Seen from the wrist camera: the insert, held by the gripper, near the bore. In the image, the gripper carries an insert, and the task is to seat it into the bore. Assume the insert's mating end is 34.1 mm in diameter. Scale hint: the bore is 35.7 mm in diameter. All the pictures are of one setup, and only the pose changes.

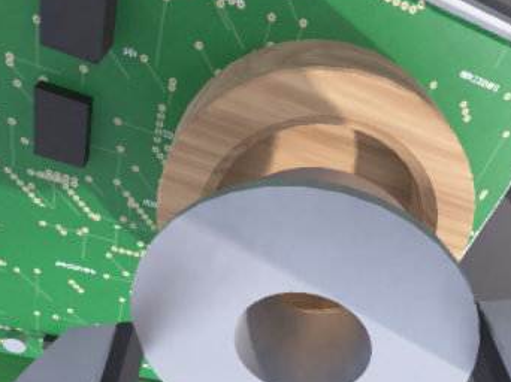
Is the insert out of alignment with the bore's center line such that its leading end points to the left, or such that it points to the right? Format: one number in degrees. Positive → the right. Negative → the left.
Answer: 10
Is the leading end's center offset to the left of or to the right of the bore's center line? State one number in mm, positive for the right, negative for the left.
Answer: -0.8
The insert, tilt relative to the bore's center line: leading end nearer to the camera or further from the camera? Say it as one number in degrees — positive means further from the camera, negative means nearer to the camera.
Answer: 3
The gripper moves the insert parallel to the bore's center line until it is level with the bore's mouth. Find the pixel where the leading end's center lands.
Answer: (315, 249)

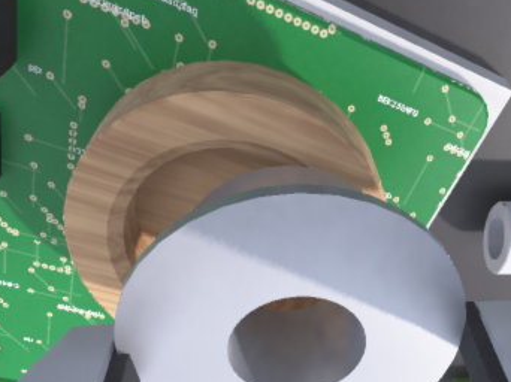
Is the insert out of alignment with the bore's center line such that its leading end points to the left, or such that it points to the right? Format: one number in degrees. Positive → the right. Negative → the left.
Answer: -3
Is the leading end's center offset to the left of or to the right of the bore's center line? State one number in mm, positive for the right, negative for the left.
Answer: 8.3
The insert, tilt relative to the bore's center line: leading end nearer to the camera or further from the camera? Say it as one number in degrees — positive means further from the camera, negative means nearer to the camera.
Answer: 0
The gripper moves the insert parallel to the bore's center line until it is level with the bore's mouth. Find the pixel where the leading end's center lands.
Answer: (286, 256)

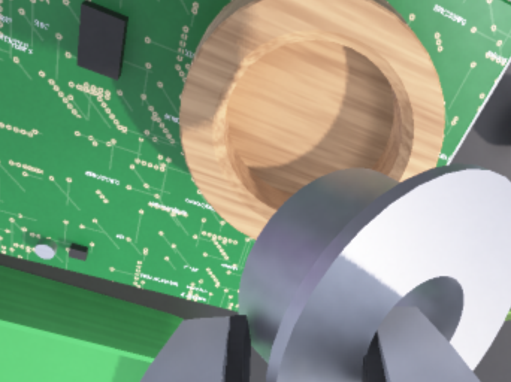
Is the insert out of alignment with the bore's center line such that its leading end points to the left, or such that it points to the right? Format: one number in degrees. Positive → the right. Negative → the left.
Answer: -33
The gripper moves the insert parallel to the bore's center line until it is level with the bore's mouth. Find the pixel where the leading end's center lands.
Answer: (318, 173)

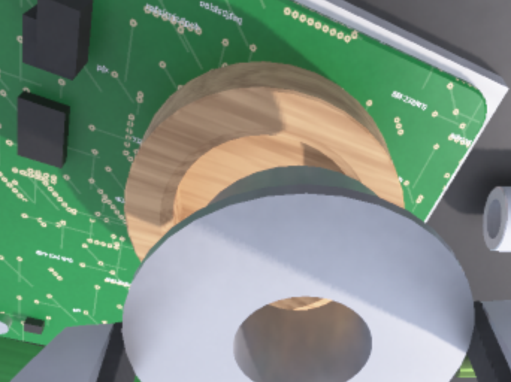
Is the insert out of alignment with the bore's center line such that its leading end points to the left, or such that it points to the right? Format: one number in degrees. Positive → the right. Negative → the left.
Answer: 0
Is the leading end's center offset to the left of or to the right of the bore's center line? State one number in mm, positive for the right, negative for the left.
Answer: 4.9
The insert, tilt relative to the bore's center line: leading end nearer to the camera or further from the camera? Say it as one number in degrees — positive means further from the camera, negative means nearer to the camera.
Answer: 0
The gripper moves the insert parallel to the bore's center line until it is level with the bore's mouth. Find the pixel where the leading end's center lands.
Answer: (294, 211)

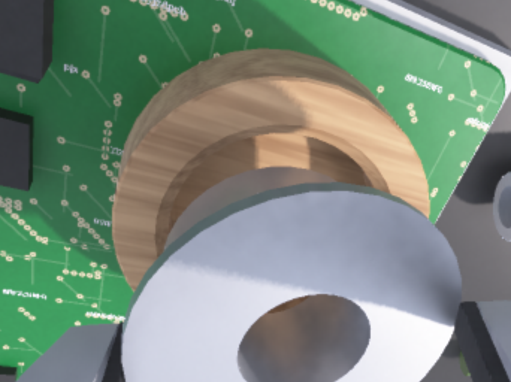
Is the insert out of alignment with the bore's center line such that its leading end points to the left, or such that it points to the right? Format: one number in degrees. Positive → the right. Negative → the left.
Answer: -6
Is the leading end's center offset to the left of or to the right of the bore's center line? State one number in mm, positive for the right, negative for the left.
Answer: -2.1
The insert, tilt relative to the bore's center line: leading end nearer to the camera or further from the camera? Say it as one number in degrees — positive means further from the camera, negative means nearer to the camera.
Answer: -1
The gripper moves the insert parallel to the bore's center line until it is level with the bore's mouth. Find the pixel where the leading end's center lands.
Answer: (269, 250)

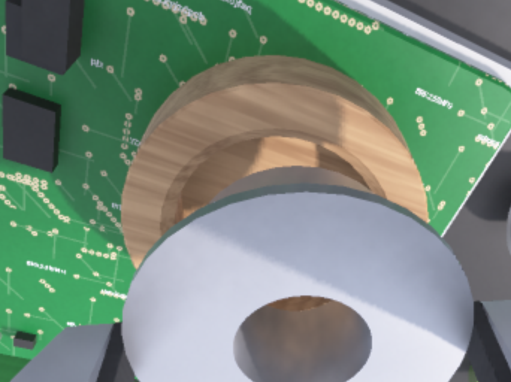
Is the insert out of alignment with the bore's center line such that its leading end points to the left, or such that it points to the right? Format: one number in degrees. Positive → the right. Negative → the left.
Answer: -1
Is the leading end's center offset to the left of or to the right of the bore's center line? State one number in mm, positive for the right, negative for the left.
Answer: 2.8
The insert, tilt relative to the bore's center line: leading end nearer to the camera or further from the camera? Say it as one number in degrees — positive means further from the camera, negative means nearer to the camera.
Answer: 1
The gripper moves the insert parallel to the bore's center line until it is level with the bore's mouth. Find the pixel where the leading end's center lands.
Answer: (295, 238)

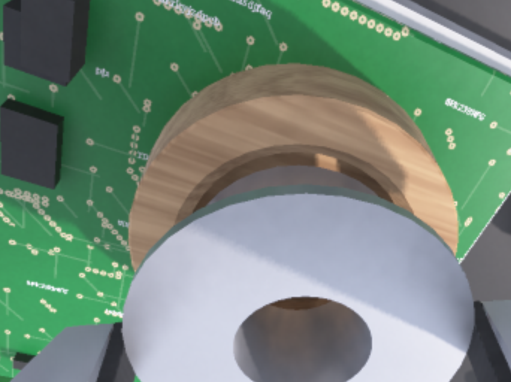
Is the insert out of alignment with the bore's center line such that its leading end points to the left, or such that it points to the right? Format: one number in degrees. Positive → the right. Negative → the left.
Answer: 0
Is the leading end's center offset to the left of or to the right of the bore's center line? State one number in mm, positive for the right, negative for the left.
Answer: 0.0
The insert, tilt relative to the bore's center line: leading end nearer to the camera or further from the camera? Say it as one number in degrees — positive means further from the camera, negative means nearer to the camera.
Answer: 0
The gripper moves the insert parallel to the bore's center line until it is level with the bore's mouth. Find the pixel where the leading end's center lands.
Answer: (298, 264)
